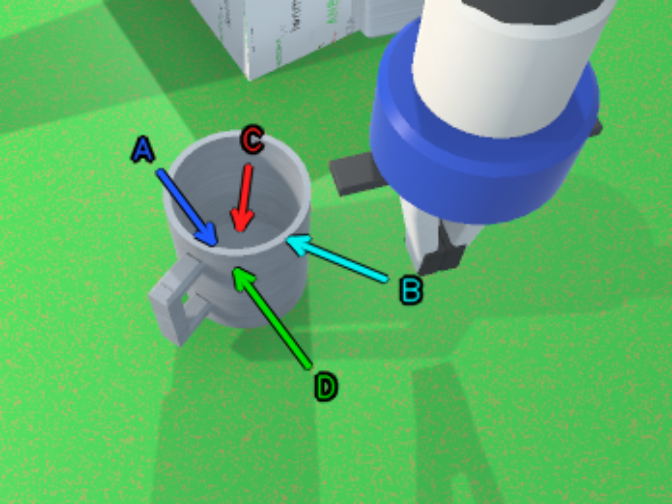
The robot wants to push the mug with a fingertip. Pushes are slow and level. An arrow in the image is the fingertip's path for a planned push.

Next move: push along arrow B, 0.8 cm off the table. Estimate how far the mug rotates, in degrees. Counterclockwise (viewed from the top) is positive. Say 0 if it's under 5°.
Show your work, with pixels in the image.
The push goes from [385, 279] to [290, 240].
In the image, it goes mostly left.
The center of mass is at [235, 248]. Projected to the push's height, it's at [237, 273].
The push's line passes above the center of mass.
Pushing left, above the center of mass, turns it counterclockwise.
Answer: 34
